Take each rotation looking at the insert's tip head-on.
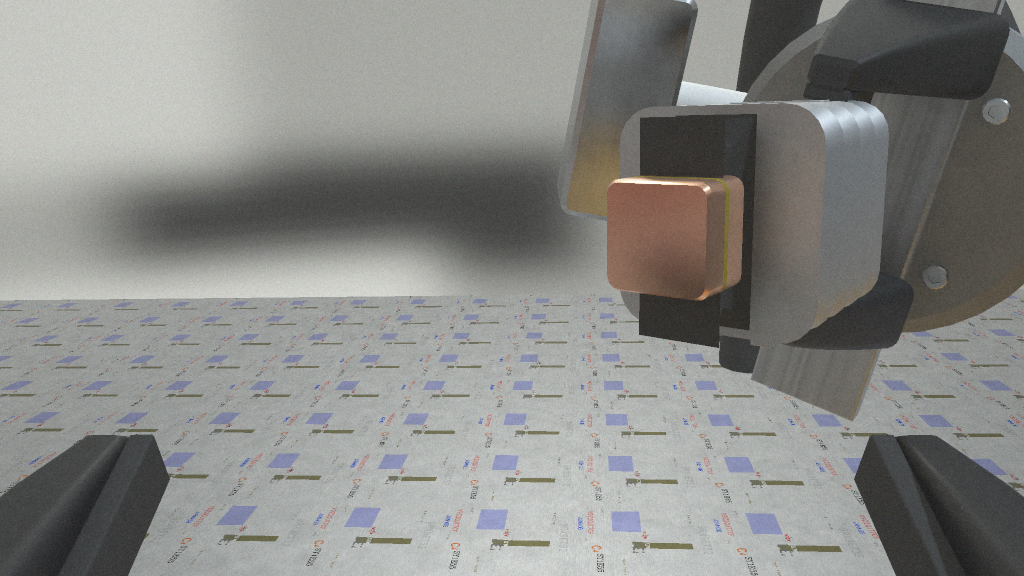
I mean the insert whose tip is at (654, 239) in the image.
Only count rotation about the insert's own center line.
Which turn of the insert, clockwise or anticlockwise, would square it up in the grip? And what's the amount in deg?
clockwise, 14°

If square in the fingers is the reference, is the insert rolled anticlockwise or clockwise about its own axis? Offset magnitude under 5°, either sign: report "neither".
anticlockwise
